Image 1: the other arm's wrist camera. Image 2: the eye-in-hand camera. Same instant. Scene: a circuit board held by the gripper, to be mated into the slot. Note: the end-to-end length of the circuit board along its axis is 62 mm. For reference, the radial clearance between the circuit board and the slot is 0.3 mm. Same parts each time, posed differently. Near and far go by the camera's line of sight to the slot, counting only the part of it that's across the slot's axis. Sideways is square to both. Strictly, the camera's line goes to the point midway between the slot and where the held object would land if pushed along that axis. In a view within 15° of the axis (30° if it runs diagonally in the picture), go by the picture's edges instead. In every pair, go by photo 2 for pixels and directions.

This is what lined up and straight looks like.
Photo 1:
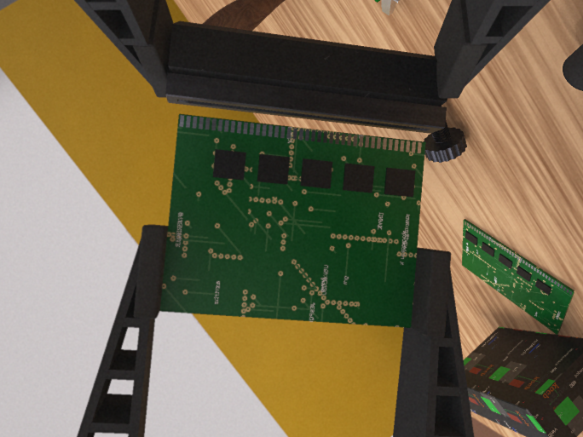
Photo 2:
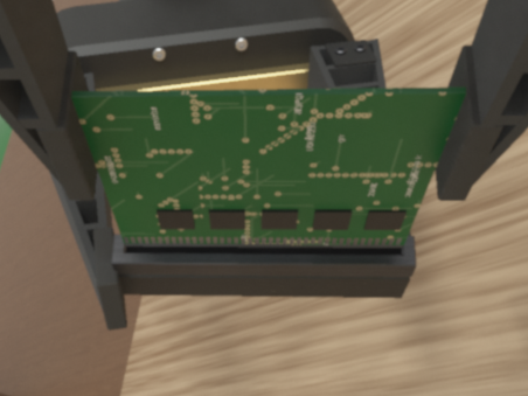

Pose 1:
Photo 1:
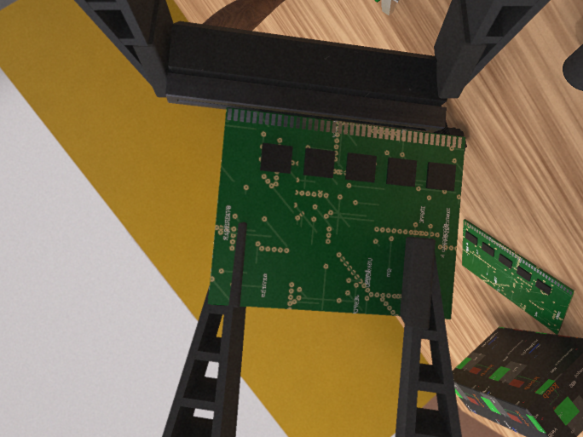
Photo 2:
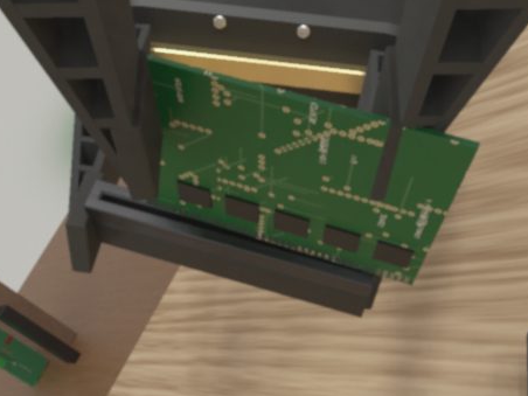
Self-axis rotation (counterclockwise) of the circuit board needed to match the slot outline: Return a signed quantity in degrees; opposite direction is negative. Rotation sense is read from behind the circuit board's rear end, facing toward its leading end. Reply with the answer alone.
+2
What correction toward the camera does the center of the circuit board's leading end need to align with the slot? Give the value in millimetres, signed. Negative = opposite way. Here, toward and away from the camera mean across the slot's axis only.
-4.4
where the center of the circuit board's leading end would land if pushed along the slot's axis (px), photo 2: (275, 242)

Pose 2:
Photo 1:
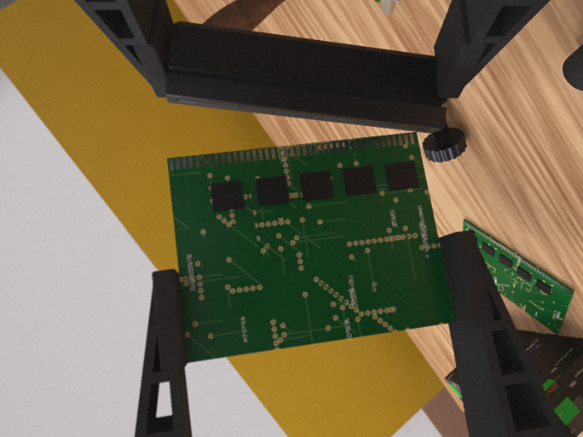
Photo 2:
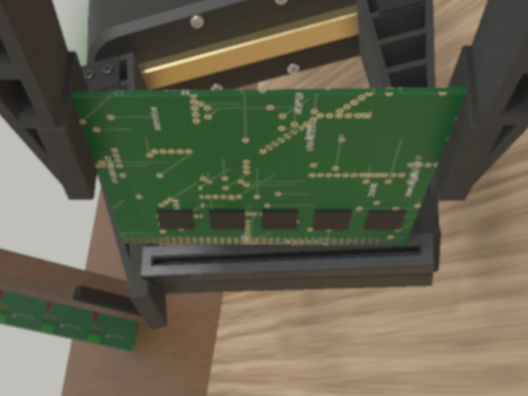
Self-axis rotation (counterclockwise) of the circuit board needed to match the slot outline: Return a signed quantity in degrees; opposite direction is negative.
-2
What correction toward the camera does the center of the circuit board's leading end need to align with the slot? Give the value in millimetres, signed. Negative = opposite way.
+2.4
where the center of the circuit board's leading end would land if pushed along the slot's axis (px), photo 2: (268, 252)

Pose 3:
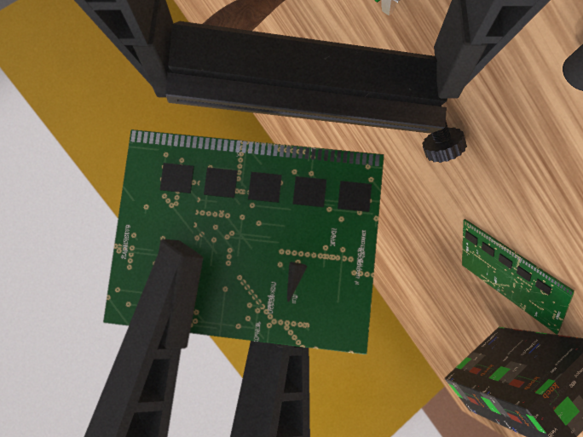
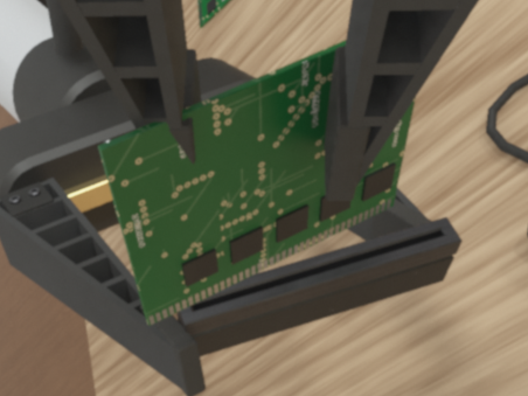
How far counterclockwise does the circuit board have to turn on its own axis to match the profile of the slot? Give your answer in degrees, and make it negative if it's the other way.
-10
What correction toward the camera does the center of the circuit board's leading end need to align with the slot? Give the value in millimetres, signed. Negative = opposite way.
-7.7
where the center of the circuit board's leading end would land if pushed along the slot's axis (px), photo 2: (272, 282)

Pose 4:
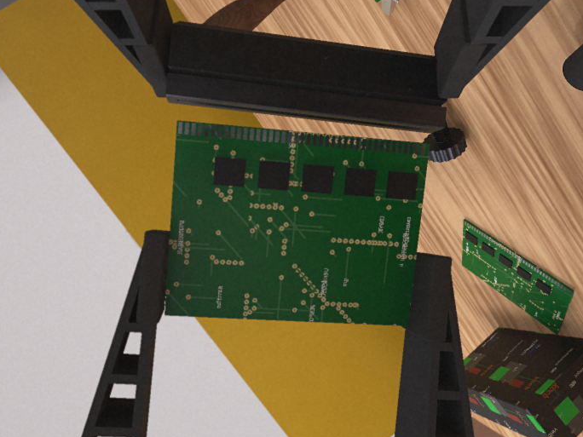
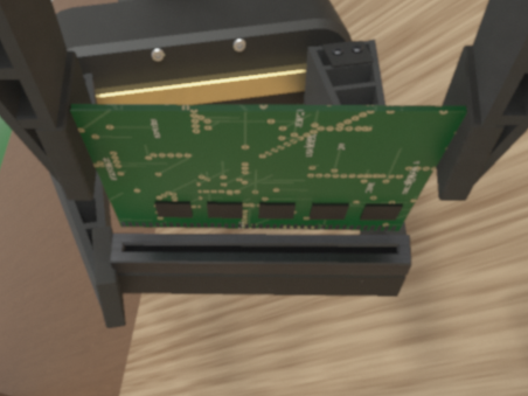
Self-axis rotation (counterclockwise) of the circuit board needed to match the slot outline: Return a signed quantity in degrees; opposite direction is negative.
0
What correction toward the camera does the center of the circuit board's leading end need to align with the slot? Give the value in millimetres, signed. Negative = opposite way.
+3.7
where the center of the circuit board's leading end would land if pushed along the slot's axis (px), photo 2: (258, 237)

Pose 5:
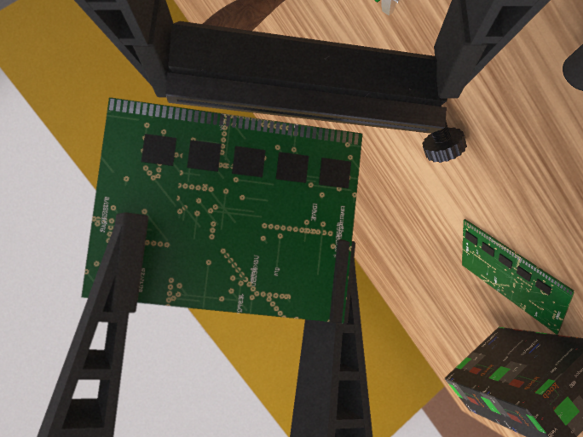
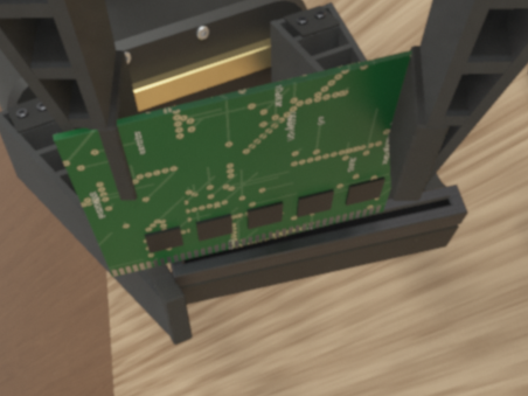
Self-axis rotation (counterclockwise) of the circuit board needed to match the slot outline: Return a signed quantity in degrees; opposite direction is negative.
-1
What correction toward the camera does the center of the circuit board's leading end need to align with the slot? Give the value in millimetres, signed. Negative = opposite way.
-8.8
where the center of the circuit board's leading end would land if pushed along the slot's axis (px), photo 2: (247, 246)
